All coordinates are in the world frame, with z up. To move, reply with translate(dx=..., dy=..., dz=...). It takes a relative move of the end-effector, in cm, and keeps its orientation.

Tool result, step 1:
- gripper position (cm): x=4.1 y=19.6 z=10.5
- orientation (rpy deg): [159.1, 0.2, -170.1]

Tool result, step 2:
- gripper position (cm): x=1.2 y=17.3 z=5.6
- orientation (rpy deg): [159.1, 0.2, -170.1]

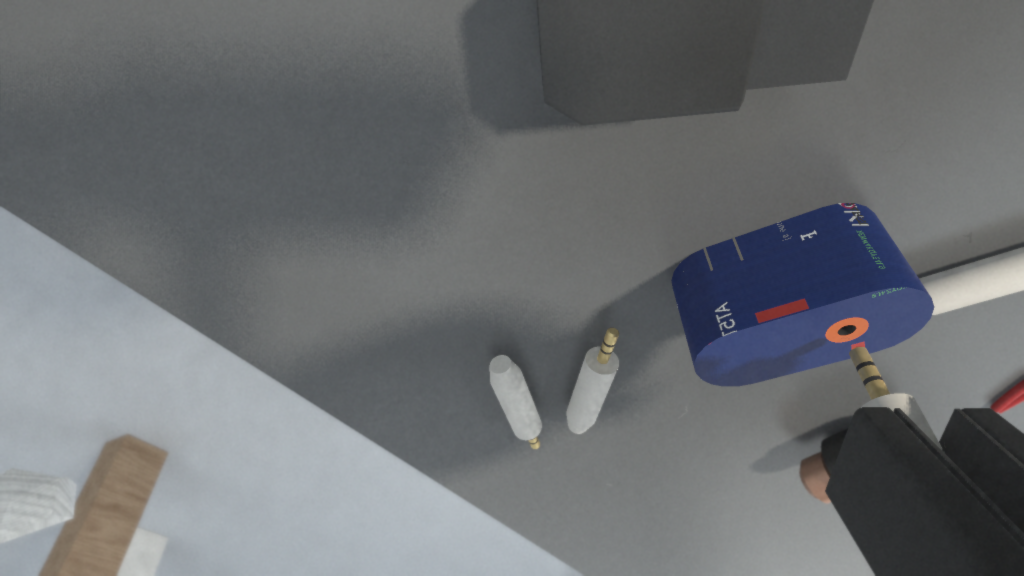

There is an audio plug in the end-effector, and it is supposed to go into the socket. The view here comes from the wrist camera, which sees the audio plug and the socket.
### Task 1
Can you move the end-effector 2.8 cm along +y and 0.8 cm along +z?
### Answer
translate(dx=0.0, dy=2.8, dz=0.8)

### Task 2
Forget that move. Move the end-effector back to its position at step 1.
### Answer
translate(dx=2.9, dy=2.3, dz=4.9)
